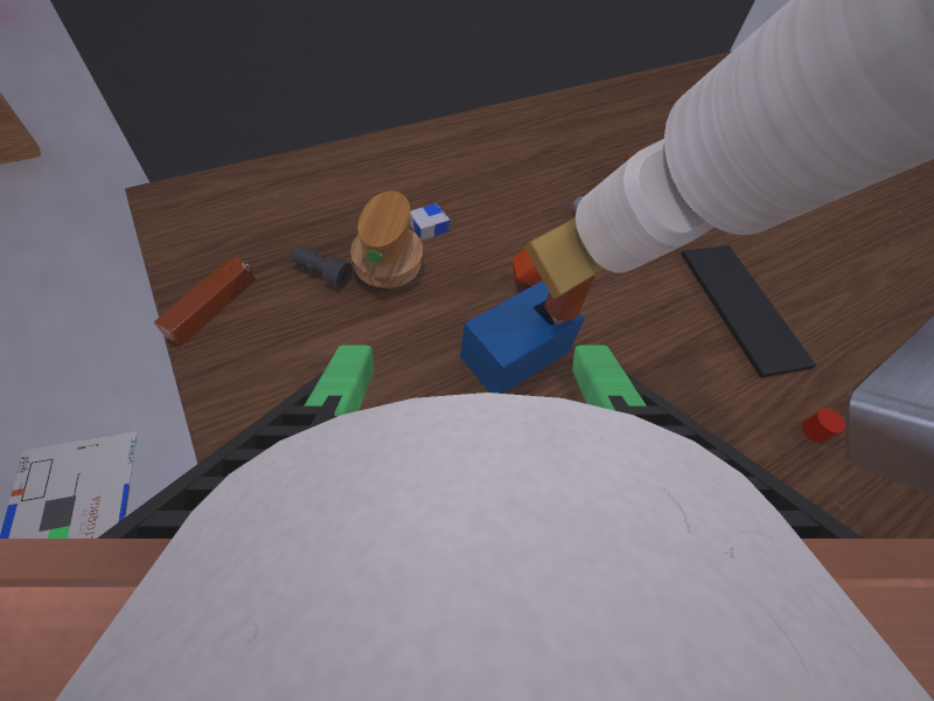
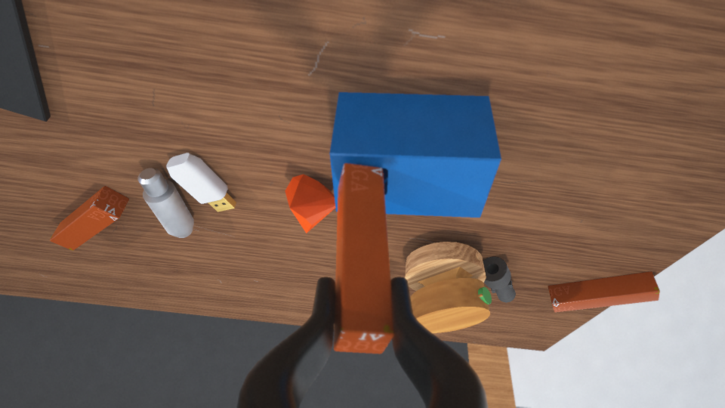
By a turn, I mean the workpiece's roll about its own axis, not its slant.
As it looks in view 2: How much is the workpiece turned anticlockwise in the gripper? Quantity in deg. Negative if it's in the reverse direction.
-12
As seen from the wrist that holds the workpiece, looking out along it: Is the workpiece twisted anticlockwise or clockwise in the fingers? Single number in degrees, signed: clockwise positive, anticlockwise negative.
12
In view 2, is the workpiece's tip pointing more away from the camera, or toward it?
away
